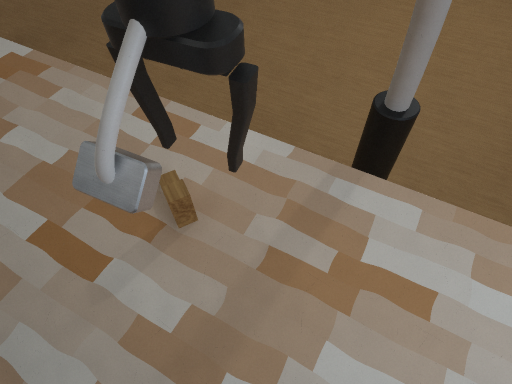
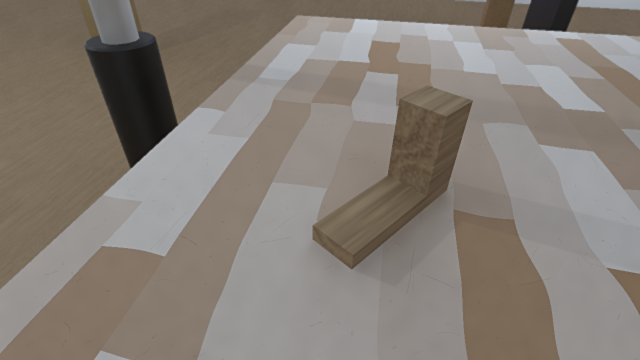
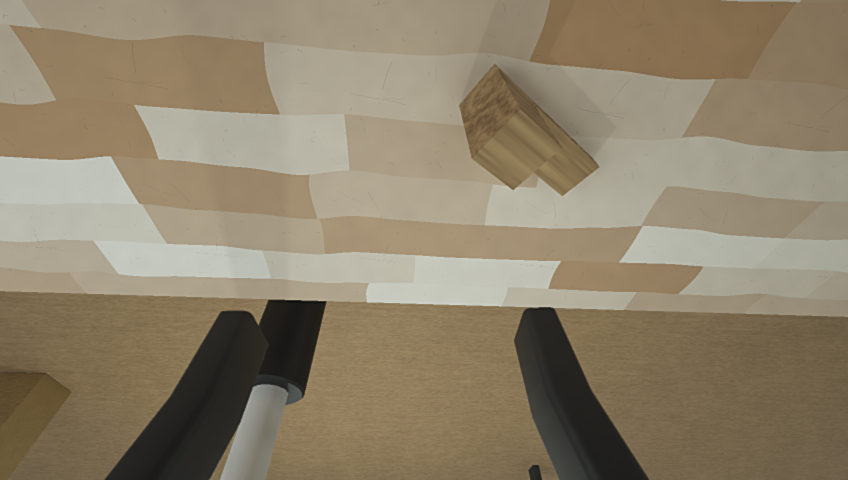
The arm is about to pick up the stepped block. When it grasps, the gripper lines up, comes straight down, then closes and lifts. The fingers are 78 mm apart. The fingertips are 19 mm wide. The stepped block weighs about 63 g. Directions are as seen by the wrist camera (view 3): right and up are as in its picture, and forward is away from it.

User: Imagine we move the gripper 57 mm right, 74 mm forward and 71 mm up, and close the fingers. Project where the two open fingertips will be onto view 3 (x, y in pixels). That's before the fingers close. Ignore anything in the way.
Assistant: [438, 154] and [588, 153]

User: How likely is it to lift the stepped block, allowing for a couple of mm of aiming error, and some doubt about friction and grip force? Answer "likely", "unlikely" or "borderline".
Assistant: borderline

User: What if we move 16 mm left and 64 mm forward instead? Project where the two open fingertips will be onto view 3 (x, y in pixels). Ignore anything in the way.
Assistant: [289, 295] and [449, 293]

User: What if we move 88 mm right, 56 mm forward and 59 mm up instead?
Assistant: [507, 170] and [673, 169]

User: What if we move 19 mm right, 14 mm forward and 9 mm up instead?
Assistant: [334, 292] and [561, 289]

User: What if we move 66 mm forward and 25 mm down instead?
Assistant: [324, 346] and [482, 344]

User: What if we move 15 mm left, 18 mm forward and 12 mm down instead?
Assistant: [242, 351] and [462, 348]

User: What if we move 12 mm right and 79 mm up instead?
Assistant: [299, 68] and [556, 68]

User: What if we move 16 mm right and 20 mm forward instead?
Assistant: [332, 315] and [548, 312]
